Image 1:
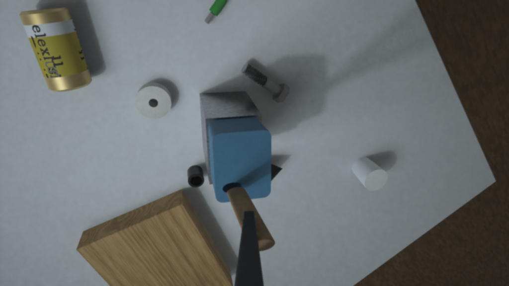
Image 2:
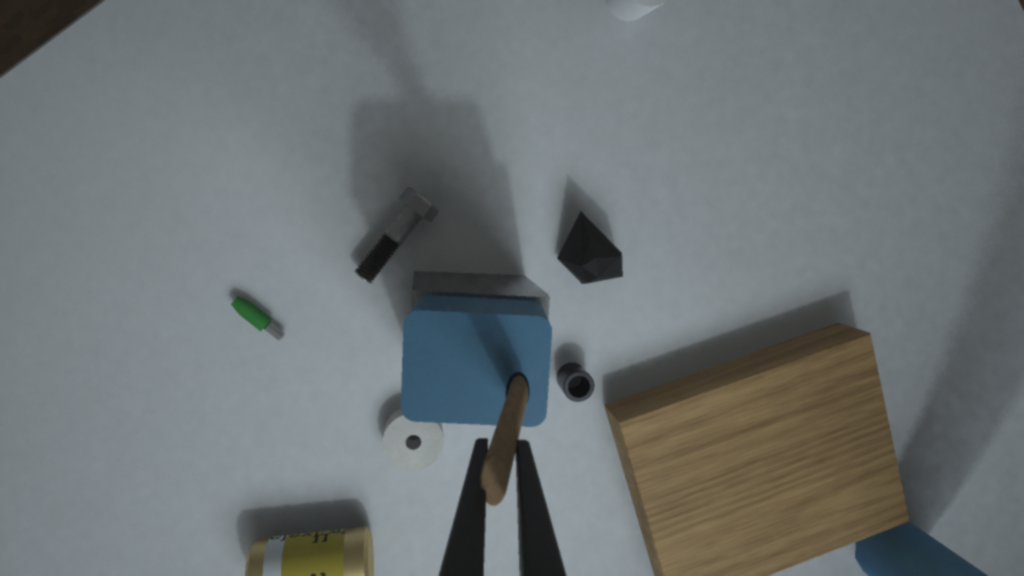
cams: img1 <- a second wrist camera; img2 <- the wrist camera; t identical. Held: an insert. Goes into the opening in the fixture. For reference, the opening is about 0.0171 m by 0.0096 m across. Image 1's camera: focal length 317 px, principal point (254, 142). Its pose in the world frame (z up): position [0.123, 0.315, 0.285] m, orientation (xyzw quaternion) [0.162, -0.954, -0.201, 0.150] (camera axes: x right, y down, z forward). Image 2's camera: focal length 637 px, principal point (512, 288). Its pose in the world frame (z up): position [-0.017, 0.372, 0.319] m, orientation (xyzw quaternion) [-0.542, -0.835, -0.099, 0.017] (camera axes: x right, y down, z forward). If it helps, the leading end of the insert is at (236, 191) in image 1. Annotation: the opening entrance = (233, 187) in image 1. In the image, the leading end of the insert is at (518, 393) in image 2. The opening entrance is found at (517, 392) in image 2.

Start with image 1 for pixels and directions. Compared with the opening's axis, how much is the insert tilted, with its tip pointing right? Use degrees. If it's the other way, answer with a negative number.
-3
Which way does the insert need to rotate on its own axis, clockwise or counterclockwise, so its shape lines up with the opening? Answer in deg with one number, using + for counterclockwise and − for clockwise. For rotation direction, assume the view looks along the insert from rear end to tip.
0
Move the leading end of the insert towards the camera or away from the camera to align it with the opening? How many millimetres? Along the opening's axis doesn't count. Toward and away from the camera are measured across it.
0.5 mm towards
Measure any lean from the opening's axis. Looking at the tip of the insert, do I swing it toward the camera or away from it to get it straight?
Toward
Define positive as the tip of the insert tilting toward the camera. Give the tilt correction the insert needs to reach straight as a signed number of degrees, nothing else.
6
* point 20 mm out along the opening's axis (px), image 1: (237, 200)
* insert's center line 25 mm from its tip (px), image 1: (242, 204)
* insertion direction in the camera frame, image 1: [-0.22, -0.33, 0.92]
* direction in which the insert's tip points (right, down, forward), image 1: [-0.23, -0.22, 0.95]
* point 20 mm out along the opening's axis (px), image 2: (519, 408)
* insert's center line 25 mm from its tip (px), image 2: (512, 414)
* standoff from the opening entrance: 6.4 mm
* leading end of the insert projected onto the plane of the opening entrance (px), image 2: (518, 388)
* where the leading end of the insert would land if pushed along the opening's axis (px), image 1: (234, 187)
